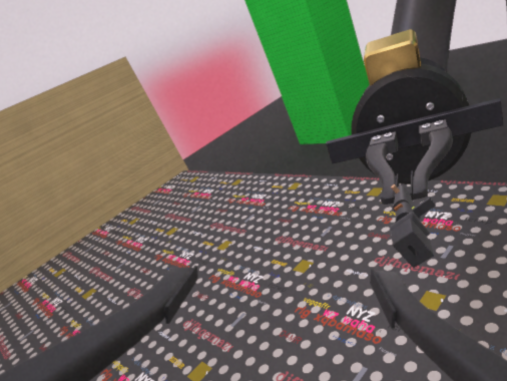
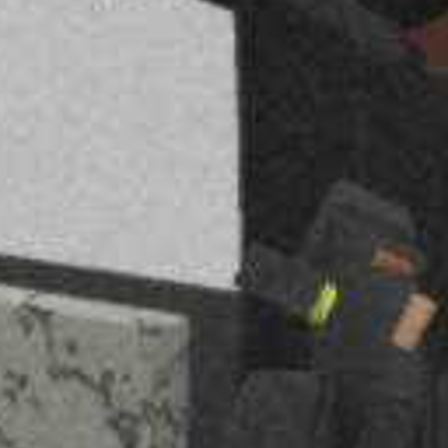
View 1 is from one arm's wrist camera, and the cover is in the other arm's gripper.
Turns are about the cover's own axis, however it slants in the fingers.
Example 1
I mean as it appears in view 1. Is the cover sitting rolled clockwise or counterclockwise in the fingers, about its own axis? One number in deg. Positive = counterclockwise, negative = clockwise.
+26

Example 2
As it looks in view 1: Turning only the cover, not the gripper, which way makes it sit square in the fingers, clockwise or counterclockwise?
Clockwise

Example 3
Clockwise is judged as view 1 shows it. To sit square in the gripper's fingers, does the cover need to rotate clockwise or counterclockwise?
Clockwise

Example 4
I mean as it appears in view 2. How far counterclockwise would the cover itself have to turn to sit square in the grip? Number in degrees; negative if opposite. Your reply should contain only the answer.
+26
